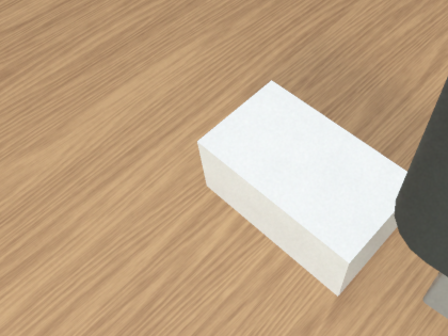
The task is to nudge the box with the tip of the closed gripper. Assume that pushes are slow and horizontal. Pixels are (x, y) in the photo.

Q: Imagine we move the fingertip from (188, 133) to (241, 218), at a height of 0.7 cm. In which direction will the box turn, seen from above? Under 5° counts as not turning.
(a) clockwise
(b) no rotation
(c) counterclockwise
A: c
